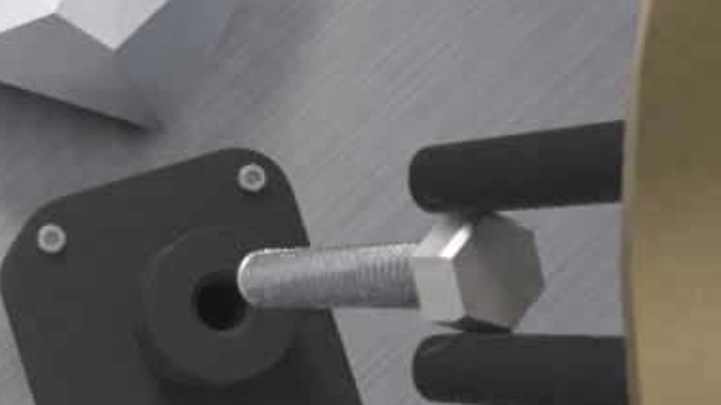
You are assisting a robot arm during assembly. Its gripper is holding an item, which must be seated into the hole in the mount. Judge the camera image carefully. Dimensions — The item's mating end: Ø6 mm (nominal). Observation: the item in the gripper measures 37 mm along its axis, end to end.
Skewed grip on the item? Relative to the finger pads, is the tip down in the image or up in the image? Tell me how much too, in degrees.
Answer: 0°
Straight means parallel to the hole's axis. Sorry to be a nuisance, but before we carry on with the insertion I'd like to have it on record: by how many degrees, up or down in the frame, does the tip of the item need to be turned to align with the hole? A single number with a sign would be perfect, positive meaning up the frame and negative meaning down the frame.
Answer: -5°
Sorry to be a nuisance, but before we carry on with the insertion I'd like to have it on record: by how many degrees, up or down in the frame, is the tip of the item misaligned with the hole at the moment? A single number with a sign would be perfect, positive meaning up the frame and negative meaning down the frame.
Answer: +5°
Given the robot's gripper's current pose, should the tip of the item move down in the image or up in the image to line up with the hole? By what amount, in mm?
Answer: up, 1 mm
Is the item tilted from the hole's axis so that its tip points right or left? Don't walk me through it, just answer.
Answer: left
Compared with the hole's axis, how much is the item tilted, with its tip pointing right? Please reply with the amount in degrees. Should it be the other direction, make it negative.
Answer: -16
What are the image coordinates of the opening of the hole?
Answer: (223, 304)
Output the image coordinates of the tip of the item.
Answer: (261, 278)
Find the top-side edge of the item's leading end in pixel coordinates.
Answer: (262, 250)
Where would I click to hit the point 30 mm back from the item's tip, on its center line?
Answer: (444, 273)
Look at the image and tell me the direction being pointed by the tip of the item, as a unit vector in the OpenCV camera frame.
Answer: [-0.35, -0.01, 0.94]
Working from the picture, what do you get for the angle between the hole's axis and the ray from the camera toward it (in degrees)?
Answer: 14°
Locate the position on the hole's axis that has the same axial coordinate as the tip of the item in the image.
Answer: (314, 268)
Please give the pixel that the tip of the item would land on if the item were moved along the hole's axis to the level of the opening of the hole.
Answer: (181, 312)
